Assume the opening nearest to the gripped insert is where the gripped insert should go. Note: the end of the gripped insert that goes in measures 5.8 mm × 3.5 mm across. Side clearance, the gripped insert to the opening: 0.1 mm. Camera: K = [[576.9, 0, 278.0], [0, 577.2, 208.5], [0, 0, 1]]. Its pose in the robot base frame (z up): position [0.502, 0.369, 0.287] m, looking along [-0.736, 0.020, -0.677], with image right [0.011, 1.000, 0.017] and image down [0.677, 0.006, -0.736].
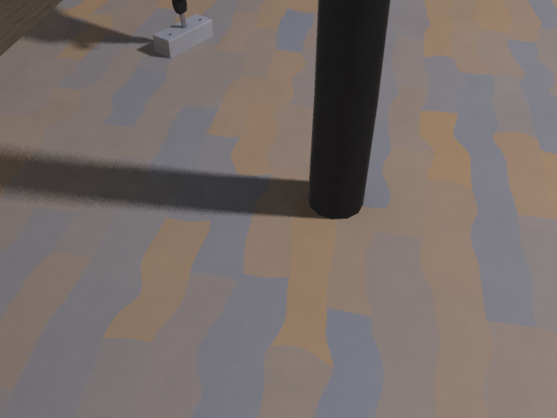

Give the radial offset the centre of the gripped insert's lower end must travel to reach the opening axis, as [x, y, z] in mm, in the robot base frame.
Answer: [-0.1, -0.1, 0.0]

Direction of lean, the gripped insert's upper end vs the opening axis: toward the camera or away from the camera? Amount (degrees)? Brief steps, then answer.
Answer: If it were straight, the gripped insert would be seen about 65° from end-on
It's seen about 60° from end-on
Its upper end leans 65 - 60 = 5° toward the camera, so its tip points away from the camera
=> toward, 5°

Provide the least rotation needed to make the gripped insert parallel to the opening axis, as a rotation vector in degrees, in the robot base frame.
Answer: [-5, -6, 0]
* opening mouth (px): [184, 27]
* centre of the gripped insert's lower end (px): [184, 26]
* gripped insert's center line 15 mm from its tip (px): [181, 13]
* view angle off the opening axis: 65°
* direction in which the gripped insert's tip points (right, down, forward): [0.07, 0.66, 0.75]
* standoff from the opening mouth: 0.5 mm
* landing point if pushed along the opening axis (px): [184, 27]
